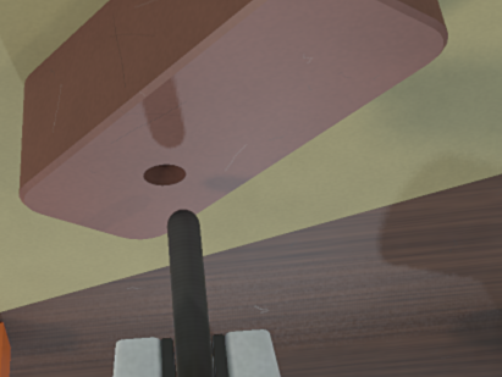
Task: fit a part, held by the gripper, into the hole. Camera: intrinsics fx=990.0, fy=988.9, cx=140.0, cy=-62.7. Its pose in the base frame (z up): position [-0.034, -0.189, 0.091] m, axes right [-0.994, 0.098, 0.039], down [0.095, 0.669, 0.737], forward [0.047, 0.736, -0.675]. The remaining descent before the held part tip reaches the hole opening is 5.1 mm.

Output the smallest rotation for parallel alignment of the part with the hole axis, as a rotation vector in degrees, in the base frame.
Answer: [0, 0, 0]

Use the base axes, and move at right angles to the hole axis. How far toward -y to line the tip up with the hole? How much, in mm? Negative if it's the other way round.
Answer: 1

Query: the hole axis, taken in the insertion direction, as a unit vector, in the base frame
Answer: [0.00, 0.00, -1.00]

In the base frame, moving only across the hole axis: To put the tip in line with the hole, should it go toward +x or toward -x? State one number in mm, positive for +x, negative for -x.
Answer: 2

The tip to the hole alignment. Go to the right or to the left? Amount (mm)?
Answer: 2 mm left

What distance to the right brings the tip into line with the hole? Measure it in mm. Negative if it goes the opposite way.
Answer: -2

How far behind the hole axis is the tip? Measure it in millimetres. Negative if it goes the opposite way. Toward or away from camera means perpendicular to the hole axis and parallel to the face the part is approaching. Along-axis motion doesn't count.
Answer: 1

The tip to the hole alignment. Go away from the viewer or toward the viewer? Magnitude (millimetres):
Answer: 1 mm toward
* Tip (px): (182, 211)
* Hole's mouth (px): (164, 175)
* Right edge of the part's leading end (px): (189, 210)
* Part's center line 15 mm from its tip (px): (190, 317)
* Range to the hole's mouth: 14.6 cm
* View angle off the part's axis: 63°
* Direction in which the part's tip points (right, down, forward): [-0.05, -0.74, 0.67]
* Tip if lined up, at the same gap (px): (166, 207)
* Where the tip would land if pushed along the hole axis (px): (179, 178)
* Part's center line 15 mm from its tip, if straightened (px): (190, 317)
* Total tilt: 0°
